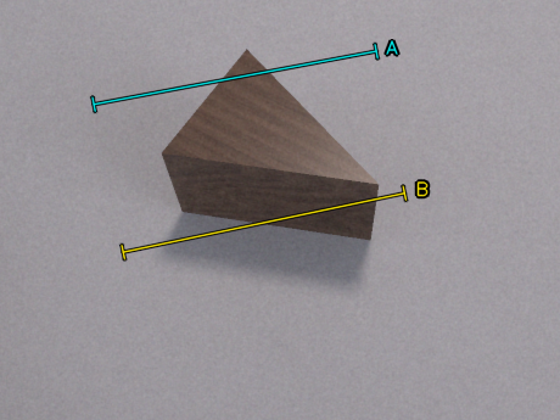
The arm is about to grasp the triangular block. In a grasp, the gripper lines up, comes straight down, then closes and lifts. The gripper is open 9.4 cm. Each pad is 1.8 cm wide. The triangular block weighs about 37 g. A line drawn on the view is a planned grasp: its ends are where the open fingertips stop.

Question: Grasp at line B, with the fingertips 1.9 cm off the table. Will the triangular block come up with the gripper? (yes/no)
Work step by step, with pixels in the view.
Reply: Open fingertips: [123, 252] and [404, 193]
Way in: clear.
The fingers overlap it by 2.1 cm from their tips.
Width at the pads: 2.6 cm
Once gripped, the pads press on it about 20° from head-on.
Weight: about 37 g
Center of mass: [264, 158], 2.8 cm horizontally from the middle of where it's gripped
The pads can hold that.
Answer: yes
